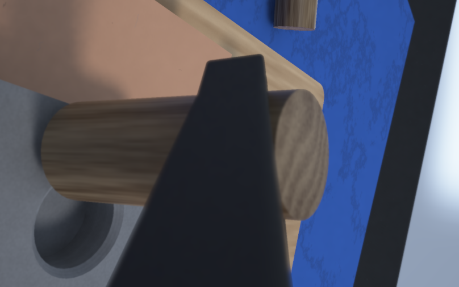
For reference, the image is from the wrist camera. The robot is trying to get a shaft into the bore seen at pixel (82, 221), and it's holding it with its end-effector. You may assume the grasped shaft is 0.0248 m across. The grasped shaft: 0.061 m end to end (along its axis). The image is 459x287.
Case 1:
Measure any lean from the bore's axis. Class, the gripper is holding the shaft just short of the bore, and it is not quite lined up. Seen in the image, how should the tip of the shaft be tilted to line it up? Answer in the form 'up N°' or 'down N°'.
up 8°
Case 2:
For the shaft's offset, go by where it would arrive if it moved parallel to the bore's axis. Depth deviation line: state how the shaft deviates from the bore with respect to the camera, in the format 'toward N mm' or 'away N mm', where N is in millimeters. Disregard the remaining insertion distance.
toward 9.6 mm
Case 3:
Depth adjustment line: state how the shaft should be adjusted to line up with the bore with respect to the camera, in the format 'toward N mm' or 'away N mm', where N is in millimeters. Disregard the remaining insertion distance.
away 9.6 mm
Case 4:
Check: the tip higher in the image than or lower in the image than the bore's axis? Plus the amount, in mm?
higher, 17.4 mm
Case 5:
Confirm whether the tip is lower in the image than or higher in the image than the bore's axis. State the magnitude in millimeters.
higher, 17.4 mm
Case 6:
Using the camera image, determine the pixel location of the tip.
[83, 150]
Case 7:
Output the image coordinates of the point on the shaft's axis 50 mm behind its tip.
[256, 153]
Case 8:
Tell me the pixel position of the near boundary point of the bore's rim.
[42, 214]
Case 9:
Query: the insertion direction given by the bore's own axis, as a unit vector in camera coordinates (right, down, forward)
[-0.84, -0.12, 0.52]
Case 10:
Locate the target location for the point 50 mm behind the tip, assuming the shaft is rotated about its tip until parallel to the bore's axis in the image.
[252, 187]
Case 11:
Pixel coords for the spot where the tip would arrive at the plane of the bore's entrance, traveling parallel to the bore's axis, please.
[76, 149]
